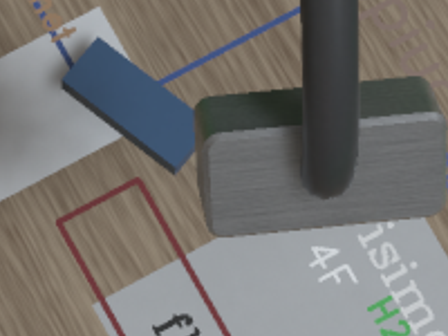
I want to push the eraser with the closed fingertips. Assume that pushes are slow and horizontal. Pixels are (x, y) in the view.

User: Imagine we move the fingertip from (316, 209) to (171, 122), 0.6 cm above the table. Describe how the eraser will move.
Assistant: It slides along with almost no turn.
